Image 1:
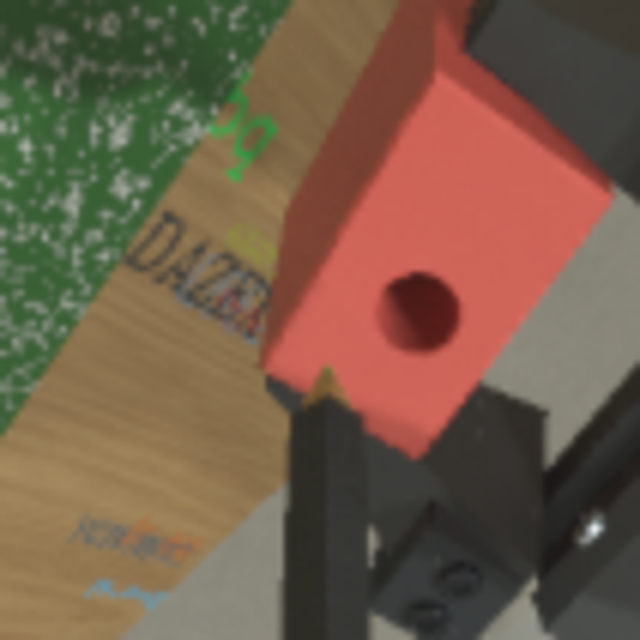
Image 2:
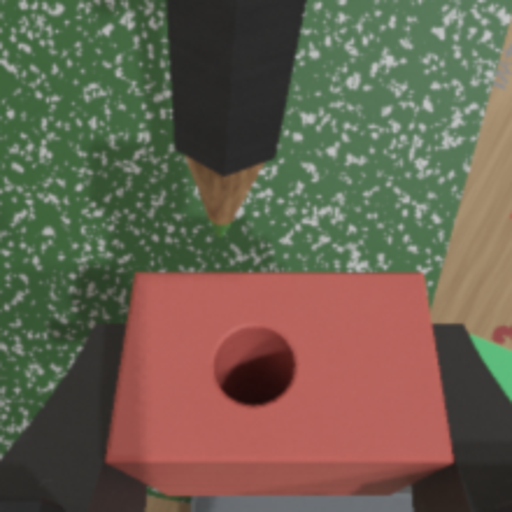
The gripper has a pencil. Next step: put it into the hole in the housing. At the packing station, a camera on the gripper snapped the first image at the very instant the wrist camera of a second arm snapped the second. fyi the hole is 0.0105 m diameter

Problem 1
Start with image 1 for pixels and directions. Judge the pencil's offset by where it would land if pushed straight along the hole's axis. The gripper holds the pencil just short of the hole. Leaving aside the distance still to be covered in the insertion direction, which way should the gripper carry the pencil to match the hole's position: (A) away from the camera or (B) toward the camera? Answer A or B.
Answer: A
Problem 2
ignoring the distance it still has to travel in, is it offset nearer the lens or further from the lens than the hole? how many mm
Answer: nearer the lens, 1.4 mm
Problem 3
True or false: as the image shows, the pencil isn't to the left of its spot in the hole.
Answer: False
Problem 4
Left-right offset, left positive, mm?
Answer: 10.2 mm
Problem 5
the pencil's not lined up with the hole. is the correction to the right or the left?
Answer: to the right
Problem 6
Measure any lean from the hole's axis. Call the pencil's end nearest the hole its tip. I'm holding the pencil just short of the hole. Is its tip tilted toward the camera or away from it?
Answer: Away from the camera.
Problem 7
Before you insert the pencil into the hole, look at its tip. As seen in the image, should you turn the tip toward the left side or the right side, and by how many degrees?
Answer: The right side, 4 degrees
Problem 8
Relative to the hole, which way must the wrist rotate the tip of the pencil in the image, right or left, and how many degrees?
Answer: Right, 4 degrees
